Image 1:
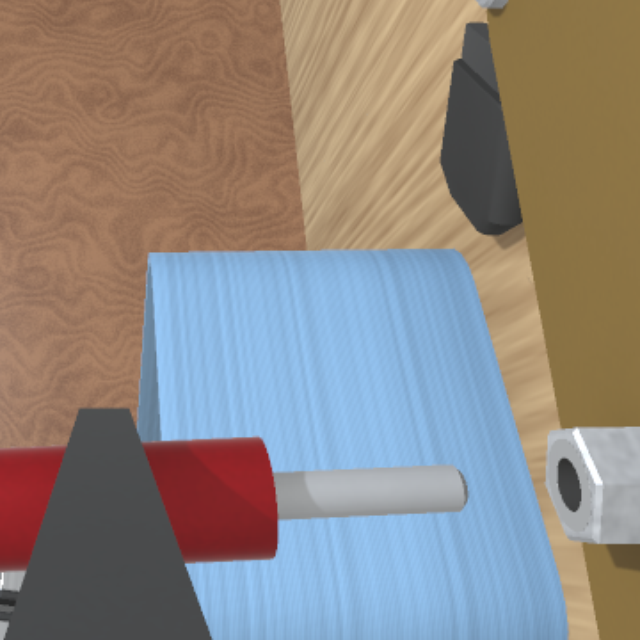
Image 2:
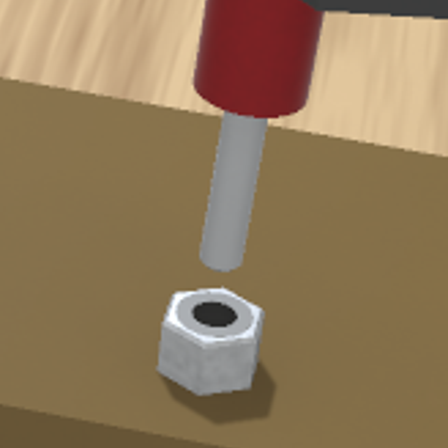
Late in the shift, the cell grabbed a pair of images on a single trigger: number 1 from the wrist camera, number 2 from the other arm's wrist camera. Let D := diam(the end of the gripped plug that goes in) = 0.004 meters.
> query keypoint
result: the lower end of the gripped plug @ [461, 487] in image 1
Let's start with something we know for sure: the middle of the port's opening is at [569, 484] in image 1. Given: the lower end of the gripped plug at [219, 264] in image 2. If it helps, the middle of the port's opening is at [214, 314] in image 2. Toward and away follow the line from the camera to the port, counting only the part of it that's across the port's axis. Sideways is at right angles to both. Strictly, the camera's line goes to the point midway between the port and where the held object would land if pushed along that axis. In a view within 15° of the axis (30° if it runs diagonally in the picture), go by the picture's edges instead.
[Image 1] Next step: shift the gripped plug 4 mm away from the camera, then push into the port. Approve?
No. That move goes the wrong way. Swing the gripped plug's rear end 2 degrees up in the image and 2 degrees away from the camera, pivoting on its leading end. Move the gripped plug 4 mm towards the camera. Then push it straight in.
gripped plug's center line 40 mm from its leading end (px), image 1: [21, 507]
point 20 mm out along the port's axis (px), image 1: [338, 486]
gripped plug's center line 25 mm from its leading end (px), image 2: [263, 16]
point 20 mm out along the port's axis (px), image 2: [238, 132]
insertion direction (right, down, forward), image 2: [-0.09, 0.77, 0.63]
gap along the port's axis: 8 mm
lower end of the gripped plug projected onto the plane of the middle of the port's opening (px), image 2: [210, 335]
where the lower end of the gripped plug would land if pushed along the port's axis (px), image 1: [551, 487]
